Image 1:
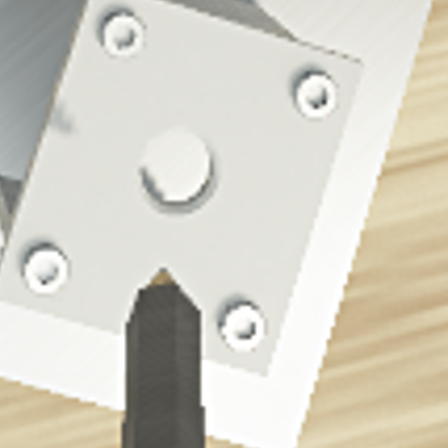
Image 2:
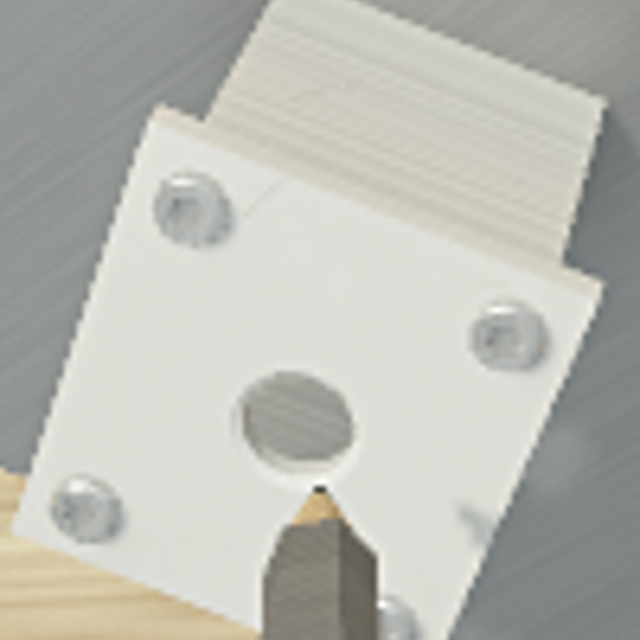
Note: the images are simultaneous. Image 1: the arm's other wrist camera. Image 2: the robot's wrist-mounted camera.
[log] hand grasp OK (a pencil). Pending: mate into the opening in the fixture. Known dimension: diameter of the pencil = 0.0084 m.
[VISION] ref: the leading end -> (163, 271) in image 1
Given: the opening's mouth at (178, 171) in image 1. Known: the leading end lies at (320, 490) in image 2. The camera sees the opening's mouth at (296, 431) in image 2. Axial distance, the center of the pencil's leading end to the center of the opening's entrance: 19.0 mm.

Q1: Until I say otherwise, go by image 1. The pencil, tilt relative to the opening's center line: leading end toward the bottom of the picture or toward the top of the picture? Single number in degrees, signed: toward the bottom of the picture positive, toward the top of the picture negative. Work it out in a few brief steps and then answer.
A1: Leading end at (163, 271)
30 mm back along its center line: (163, 390)
If it were straight, that would be at (217, 367)
The difference has a component of 20.9 px toward the bottom of the picture
At about 9.92 px/mm, that's 20.9 / 9.92 = 2.1 mm
Its back end leans asin(2.1 / 30) = 4° that way, so its leading end points toward the top of the picture
Final answer: -4
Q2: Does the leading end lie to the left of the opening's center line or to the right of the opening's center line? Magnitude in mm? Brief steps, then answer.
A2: Leading end at (163, 271), opening at (178, 171)
Gap along the axis ≈ 19.0 mm
Pushed straight in, it lands at (135, 221)
Its miss has a component of 43.1 px to the left
Scale that way ≈ 7.64 px/mm
Offset = 43.1 / 7.64 = 5.6 mm
Final answer: left, 5.6 mm
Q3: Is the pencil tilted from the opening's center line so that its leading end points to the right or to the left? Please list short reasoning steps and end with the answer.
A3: Leading end at (163, 271)
30 mm back along its center line: (163, 390)
If it were straight, that would be at (217, 367)
The difference has a component of 53.3 px to the left
At about 9.45 px/mm, that's 53.3 / 9.45 = 5.6 mm
Its back end leans asin(5.6 / 30) = 11° that way, so its leading end points to the right
Final answer: right
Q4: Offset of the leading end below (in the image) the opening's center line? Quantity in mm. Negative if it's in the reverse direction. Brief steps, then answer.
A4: Leading end at (163, 271), opening at (178, 171)
Gap along the axis ≈ 19.0 mm
Pushed straight in, it lands at (135, 221)
Its miss has a component of 47.5 px toward the bottom of the picture
Scale that way ≈ 7.94 px/mm
Offset = 47.5 / 7.94 = 6.0 mm
Final answer: 6.0
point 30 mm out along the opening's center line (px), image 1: (229, 246)
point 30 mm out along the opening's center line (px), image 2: (217, 625)
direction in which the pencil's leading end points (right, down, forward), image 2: [0.00, -0.47, 0.88]
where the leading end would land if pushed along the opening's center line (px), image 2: (364, 373)
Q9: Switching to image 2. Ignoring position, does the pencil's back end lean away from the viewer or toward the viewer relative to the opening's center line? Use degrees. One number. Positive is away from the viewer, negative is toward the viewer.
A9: -7
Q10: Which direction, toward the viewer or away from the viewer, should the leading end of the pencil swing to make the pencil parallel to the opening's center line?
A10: toward
